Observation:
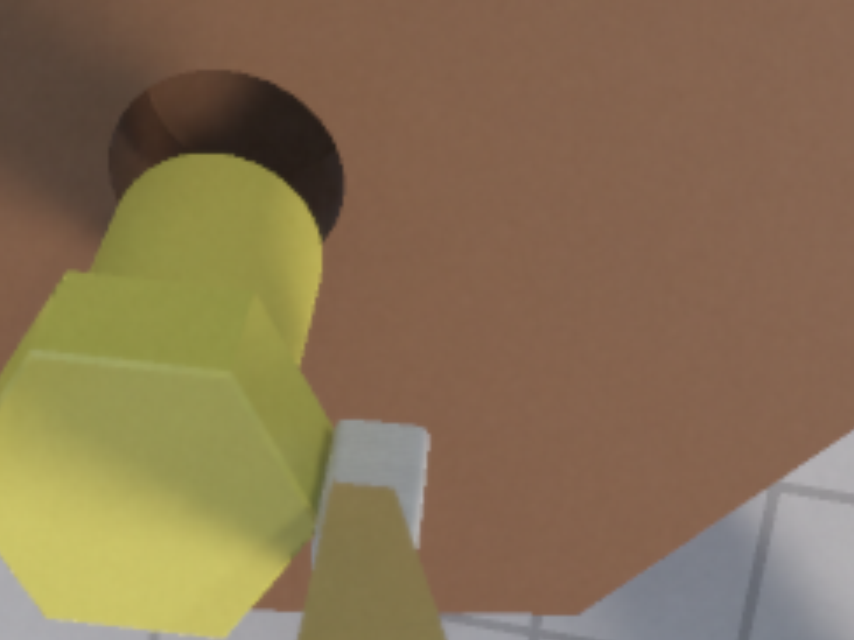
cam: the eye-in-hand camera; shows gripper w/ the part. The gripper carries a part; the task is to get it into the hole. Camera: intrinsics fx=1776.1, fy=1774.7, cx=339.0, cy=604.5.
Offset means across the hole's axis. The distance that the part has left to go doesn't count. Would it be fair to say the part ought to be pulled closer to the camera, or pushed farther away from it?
pulled

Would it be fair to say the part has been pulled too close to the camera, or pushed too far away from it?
pushed

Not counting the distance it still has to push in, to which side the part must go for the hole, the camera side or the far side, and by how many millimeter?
To the camera side, 4.0 mm.

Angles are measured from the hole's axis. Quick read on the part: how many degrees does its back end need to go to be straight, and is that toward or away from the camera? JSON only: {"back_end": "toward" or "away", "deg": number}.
{"back_end": "away", "deg": 7}

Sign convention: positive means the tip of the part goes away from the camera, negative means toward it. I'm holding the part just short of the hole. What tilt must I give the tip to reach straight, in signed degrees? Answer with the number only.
-7

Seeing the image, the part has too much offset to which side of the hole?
The right

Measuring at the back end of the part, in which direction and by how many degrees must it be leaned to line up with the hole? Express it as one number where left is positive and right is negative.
-2°

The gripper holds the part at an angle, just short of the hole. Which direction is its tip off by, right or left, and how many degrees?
Right, 2 degrees

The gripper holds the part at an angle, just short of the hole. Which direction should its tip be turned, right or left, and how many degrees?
Left, 2 degrees
